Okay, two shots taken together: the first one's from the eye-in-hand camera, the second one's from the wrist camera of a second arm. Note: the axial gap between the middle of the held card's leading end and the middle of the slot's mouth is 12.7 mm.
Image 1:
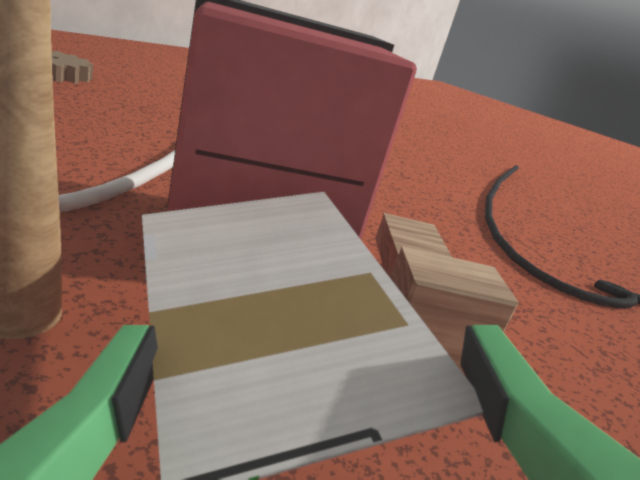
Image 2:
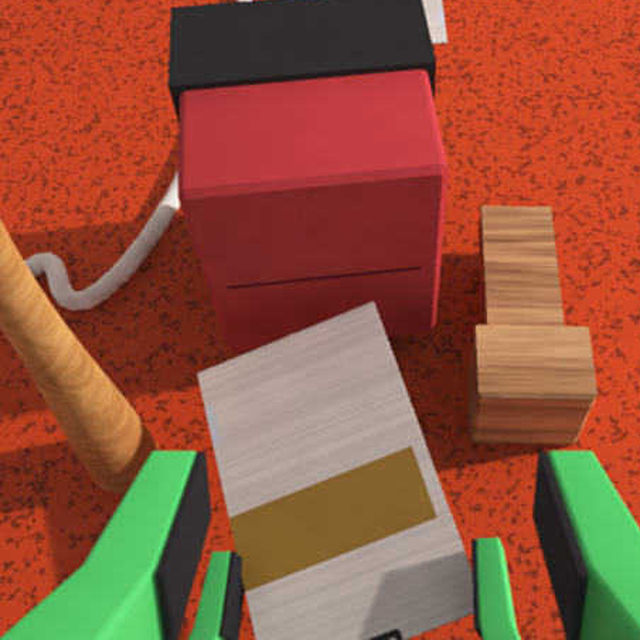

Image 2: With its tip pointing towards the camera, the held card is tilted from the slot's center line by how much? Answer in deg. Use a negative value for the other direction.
1

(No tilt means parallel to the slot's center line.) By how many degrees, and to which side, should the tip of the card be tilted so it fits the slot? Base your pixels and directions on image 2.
11° to the right

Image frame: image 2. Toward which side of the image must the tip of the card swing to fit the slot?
Right

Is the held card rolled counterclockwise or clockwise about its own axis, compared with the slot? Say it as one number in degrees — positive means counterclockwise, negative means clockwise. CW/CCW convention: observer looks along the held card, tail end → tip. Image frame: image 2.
14

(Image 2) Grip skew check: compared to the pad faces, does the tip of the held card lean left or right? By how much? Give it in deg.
18° left

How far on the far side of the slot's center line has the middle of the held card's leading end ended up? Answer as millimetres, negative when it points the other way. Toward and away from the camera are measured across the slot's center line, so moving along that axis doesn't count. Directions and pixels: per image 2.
9.8

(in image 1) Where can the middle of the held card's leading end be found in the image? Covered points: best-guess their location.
(237, 203)

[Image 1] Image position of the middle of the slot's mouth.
(283, 168)

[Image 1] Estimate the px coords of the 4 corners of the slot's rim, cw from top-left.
(198, 149), (362, 181), (360, 186), (197, 154)

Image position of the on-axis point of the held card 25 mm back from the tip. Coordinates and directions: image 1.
(256, 248)

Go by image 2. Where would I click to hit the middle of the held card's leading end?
(285, 337)

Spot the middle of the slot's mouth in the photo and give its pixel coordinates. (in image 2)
(325, 277)

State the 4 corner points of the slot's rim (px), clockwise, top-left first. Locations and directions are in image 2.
(229, 285), (418, 266), (418, 269), (230, 289)

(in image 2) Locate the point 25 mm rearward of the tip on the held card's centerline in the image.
(307, 416)

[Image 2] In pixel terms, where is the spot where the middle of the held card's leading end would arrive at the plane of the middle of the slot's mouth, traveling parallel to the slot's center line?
(282, 300)

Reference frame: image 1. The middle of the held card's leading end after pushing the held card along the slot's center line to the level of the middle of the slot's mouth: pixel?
(237, 187)

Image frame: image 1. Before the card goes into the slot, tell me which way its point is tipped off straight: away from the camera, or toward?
Toward

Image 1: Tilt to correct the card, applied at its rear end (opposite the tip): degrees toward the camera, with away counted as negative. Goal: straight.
5°
